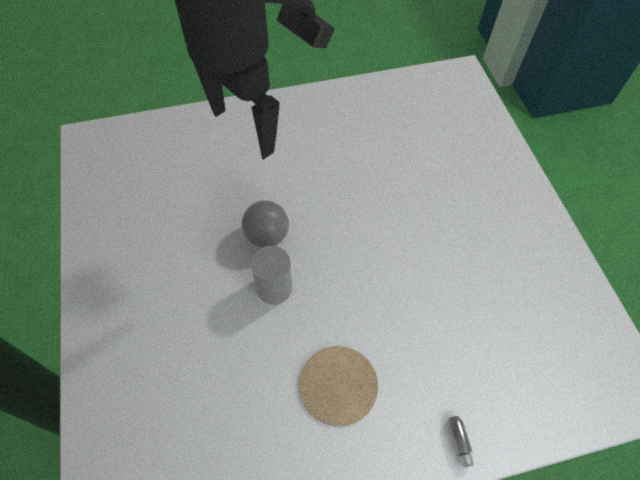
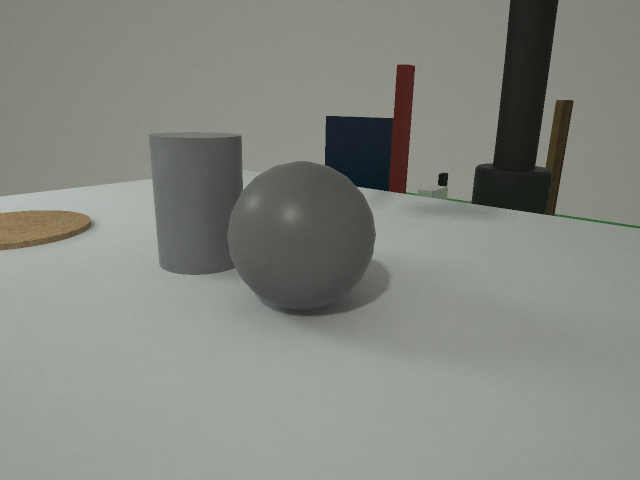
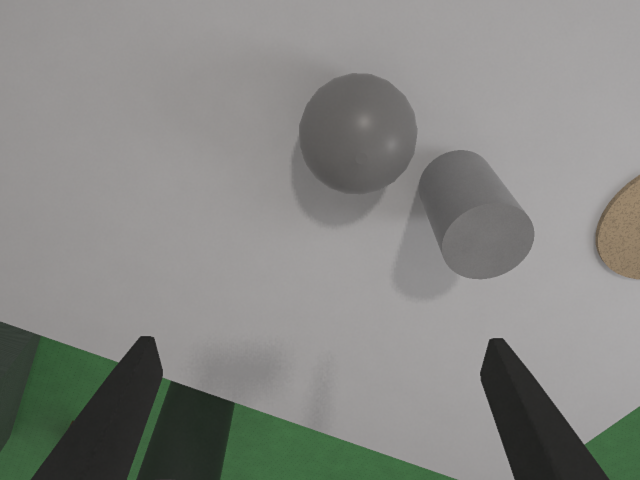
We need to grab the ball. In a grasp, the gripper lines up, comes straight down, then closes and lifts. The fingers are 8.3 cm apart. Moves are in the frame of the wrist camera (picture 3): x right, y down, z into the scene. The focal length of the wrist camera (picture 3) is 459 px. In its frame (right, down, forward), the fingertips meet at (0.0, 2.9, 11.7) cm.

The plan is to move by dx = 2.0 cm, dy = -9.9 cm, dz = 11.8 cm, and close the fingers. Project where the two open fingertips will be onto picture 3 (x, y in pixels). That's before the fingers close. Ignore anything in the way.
(278, 104) and (440, 104)

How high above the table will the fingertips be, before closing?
4.5 cm

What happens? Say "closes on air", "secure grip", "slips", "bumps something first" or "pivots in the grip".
slips
